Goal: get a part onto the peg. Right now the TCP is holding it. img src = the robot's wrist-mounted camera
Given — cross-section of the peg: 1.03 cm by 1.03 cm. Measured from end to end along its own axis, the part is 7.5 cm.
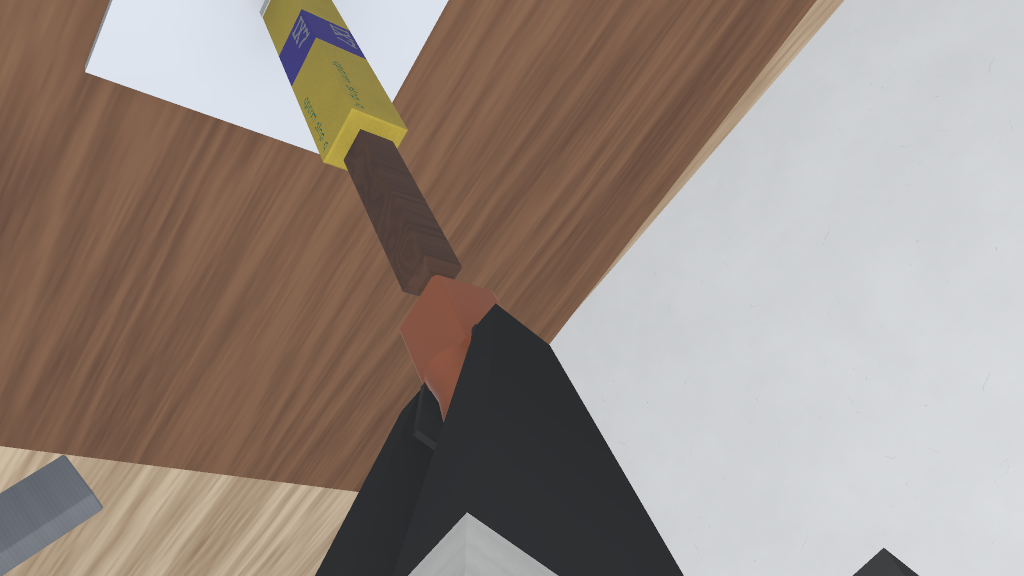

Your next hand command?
It's lined up and straight, so slide it straight on.

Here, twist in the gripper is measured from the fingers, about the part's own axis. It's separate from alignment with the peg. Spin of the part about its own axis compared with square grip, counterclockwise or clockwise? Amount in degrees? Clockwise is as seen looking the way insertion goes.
counterclockwise, 11 degrees
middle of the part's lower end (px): (446, 310)
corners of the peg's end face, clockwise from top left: (430, 270), (453, 277), (440, 298), (416, 292)
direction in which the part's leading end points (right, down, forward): [-0.37, -0.61, 0.71]
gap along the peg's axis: 0.88 cm
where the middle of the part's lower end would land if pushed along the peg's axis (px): (434, 285)
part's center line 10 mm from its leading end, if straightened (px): (461, 340)
